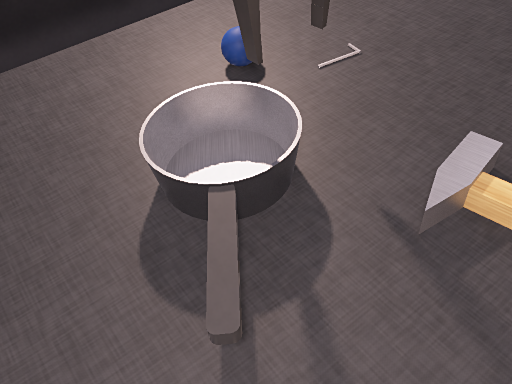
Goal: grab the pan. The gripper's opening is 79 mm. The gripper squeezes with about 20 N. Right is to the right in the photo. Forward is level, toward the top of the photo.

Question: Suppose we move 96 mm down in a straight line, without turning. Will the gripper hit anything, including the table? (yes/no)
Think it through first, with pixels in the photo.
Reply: Path of the gripper's tip: (288, 43) to (290, 125)
Height above the table: 109 mm to 13 mm
Nothing is in the way.
Answer: no
